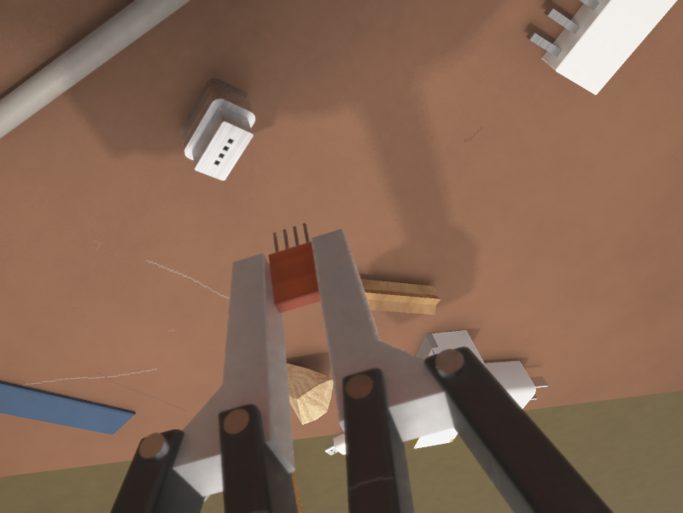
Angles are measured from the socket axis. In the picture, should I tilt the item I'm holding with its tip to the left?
Yes

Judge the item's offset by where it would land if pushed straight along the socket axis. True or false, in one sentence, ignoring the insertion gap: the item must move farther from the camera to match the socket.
False, it must not move farther from the camera.

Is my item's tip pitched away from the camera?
No.

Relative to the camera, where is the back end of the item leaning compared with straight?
Away from the camera

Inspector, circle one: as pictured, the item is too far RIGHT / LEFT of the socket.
Right

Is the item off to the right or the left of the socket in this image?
The right

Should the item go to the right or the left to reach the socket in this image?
The left

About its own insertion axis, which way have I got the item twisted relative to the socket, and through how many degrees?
Clockwise, through 38 degrees.
